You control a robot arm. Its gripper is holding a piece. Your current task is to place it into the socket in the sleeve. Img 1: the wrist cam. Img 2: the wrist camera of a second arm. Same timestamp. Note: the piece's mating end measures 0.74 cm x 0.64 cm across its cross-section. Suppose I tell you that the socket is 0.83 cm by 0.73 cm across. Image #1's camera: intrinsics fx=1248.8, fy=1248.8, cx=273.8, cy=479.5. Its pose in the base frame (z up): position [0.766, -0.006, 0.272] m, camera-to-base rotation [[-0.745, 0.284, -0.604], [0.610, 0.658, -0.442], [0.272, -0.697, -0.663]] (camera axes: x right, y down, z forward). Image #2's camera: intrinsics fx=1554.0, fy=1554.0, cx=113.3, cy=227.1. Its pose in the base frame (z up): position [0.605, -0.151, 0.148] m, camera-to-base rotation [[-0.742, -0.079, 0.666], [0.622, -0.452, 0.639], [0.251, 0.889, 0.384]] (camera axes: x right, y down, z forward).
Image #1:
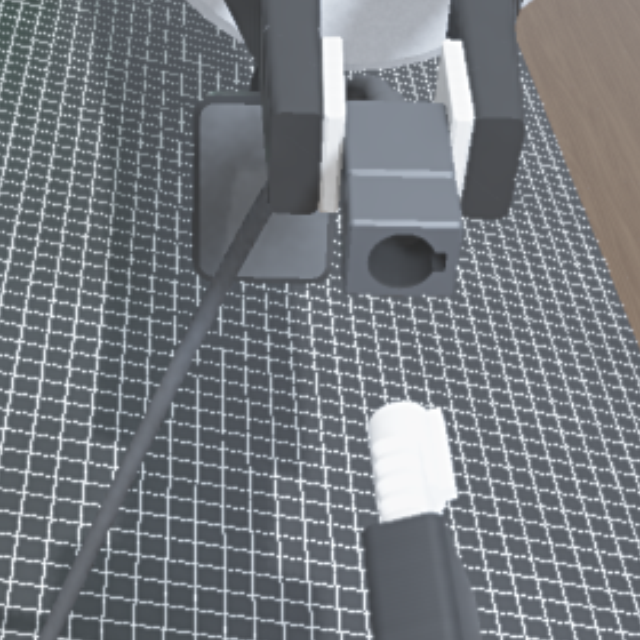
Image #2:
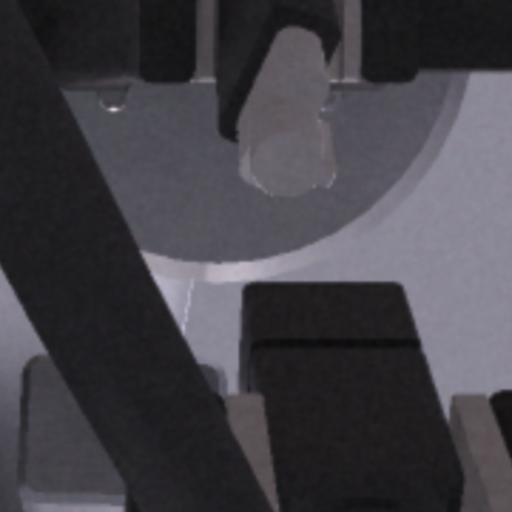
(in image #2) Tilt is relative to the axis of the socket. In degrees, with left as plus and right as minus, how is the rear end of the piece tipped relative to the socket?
-3°
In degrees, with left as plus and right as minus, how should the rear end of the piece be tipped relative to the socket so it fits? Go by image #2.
+3°
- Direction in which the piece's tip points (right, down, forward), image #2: [-0.05, 0.48, -0.88]
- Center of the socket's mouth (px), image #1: [401, 261]
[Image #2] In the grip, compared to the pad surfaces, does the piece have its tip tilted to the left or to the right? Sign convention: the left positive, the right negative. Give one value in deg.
3
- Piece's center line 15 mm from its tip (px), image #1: [416, 543]
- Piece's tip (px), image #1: [399, 424]
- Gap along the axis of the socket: 18.9 mm
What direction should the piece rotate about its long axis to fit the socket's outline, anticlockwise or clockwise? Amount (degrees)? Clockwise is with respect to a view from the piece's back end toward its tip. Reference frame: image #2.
21 degrees clockwise
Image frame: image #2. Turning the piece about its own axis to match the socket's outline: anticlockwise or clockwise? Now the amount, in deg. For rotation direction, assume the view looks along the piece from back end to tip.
21 degrees clockwise
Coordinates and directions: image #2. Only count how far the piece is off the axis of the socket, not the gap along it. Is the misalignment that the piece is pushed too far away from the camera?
No
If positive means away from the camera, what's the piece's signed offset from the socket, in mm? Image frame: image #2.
-5.1 mm
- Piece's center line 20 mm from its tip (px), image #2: [277, 72]
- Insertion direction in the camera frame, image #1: [0.01, -0.75, 0.67]
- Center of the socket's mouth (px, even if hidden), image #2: [318, 336]
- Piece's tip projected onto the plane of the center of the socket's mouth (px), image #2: [313, 277]
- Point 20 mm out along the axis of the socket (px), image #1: [413, 395]
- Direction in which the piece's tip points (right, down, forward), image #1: [-0.04, -0.75, 0.66]
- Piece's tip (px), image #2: [287, 164]
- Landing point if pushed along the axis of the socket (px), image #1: [390, 299]
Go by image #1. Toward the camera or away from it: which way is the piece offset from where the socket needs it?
Away
